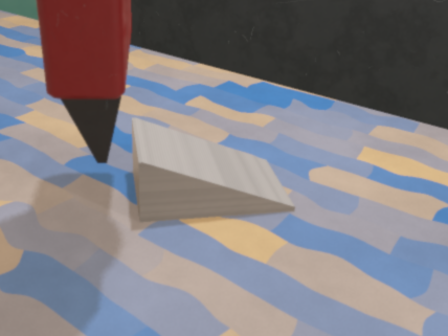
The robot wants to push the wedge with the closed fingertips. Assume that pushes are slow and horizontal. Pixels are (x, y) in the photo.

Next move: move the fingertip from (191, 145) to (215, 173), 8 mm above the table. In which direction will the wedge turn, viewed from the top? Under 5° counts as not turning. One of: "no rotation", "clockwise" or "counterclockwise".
clockwise
